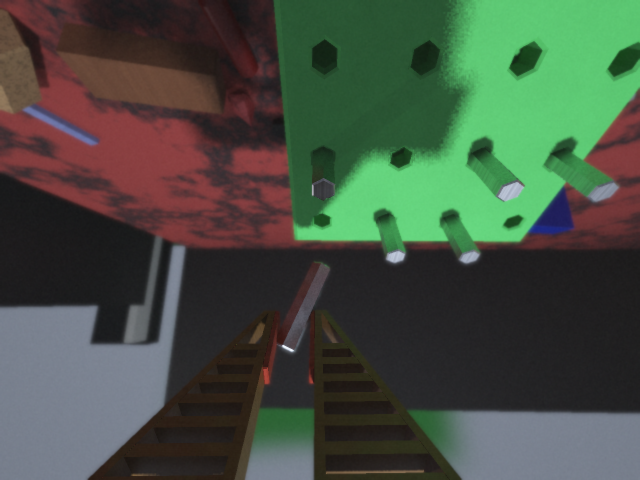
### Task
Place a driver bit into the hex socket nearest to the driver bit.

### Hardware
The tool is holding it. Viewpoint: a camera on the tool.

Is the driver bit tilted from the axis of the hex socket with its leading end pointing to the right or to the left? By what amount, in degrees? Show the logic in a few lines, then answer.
Leading end at (322, 266)
30 mm back along its center line: (285, 345)
If it were straight, that would be at (322, 346)
The difference has a component of 39.4 px to the left
At about 3.27 px/mm, that's 39.4 / 3.27 = 12.0 mm
Its tail end leans asin(12.0 / 30) = 24° that way, so its leading end points to the right
Final answer: right, 24°

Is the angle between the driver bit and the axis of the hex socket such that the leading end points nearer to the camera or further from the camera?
nearer

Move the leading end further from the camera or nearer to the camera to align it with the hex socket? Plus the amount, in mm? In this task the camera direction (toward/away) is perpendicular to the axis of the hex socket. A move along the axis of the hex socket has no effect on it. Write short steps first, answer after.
Leading end at (322, 266), hex socket at (322, 221)
Gap along the axis ≈ 25.8 mm
Pushed straight in, it lands at (322, 221)
Its miss has a component of 0.1 px further from the camera
Scale that way ≈ 1.72 px/mm
Offset = 0.1 / 1.72 = 0.1 mm
Final answer: nearer, 0.1 mm

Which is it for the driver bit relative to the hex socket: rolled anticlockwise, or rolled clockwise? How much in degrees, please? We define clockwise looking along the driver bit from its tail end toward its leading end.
0°

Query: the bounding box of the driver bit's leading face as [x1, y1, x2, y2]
[314, 261, 329, 270]

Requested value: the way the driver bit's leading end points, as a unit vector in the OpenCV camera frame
[0.40, -0.81, 0.43]

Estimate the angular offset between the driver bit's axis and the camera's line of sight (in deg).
70°
